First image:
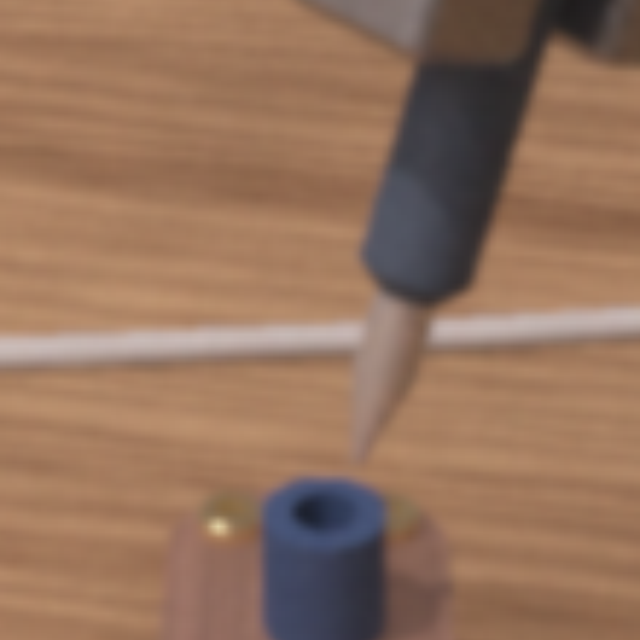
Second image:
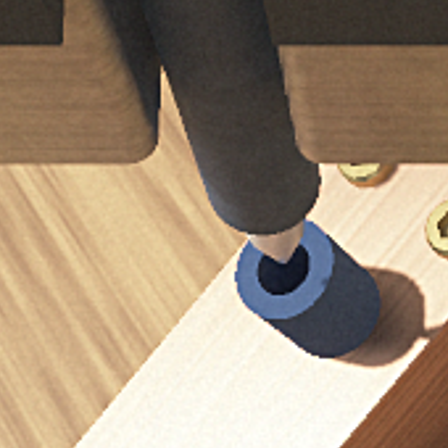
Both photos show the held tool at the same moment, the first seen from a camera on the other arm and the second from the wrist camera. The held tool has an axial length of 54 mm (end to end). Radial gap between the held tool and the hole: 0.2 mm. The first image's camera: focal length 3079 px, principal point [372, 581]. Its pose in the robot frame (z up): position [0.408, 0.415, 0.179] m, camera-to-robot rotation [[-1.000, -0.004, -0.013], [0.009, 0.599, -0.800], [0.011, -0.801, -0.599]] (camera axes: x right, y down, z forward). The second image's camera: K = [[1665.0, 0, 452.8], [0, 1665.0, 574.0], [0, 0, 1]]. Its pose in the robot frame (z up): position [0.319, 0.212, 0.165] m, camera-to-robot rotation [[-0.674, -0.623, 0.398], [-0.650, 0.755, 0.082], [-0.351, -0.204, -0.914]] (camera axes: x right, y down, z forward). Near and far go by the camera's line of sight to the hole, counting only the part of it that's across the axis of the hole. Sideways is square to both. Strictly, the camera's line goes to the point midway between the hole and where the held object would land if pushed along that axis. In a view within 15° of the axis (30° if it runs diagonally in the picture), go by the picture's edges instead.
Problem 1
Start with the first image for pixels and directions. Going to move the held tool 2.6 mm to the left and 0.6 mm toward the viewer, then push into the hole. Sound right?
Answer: Not yet. Swing the held tool's back end 16° to the left and 14° toward the viewer, pivoting on its tip. Then make that move, and slide it straight in.
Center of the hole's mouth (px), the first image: [324, 511]
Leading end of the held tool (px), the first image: [357, 462]
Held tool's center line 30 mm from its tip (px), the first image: [465, 106]
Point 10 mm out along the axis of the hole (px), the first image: [324, 407]
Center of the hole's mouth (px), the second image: [283, 267]
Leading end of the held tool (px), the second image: [284, 260]
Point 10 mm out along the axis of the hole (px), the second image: [232, 225]
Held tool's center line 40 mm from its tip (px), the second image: [223, 30]
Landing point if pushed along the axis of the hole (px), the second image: [305, 278]
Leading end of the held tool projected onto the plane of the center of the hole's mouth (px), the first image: [356, 507]
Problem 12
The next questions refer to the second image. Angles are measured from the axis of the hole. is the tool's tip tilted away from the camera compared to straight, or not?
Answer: yes
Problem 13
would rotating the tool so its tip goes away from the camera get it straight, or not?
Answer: no
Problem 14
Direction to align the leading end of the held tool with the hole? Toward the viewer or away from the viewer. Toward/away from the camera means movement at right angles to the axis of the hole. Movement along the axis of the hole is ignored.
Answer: Away
